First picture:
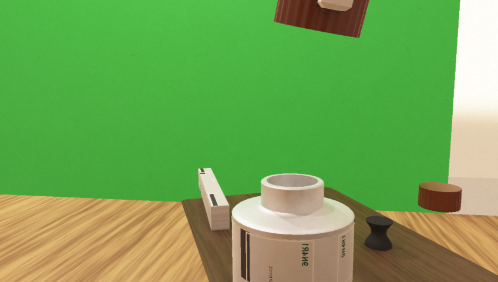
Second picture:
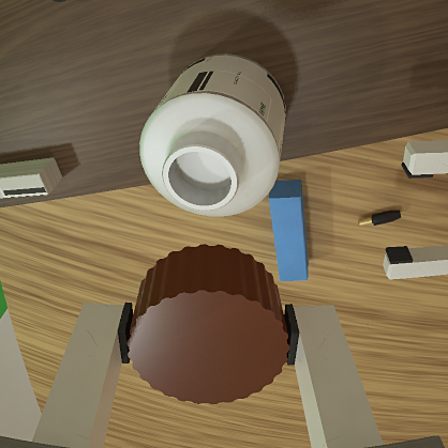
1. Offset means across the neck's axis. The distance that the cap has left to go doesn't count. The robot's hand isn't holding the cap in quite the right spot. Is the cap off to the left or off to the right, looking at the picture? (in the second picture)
It's off to the right.
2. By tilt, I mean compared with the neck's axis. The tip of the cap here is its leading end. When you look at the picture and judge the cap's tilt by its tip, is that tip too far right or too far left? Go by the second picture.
The tip is too far left.
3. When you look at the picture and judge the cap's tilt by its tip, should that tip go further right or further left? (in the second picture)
The tip should go further right.
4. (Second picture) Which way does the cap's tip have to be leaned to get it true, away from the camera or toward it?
Toward
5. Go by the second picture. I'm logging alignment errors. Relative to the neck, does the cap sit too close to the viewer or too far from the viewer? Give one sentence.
It sits too close to the viewer.
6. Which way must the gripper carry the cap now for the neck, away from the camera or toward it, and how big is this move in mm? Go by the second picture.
Away from the camera, 16.2 mm.
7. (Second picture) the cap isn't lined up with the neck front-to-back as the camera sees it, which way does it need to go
back, away from the camera
